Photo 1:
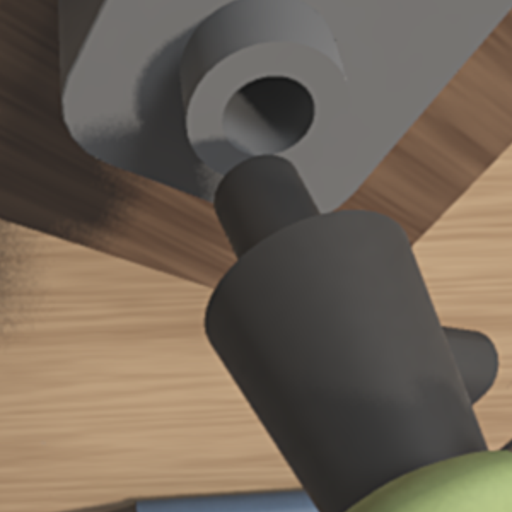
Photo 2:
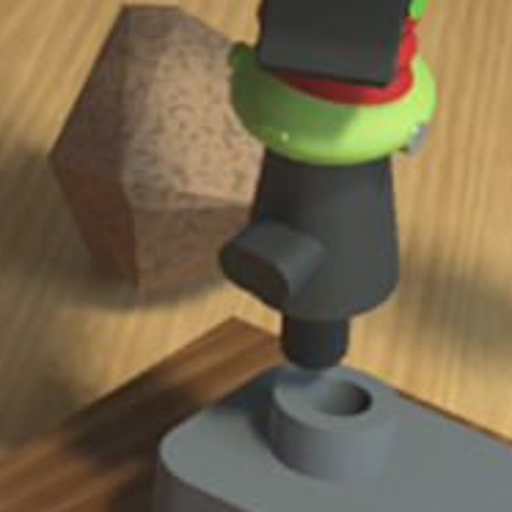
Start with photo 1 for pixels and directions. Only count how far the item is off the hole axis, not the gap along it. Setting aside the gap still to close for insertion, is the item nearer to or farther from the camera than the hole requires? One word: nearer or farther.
farther

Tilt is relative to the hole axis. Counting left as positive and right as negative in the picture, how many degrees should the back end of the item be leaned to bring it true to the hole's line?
12°

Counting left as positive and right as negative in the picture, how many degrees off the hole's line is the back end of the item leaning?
-12°

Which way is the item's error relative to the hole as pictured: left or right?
Left

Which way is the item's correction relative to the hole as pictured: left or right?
Right

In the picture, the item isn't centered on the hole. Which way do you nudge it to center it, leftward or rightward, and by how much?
Rightward, 4.0 mm

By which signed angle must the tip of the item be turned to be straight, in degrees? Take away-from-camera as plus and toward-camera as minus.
+6°
